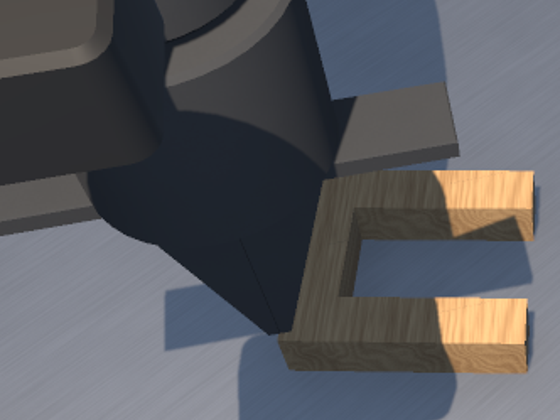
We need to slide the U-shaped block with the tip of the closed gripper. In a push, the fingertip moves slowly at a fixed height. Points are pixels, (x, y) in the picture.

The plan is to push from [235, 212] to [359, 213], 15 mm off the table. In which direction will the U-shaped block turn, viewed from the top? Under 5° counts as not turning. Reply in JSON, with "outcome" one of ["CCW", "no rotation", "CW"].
{"outcome": "CW"}
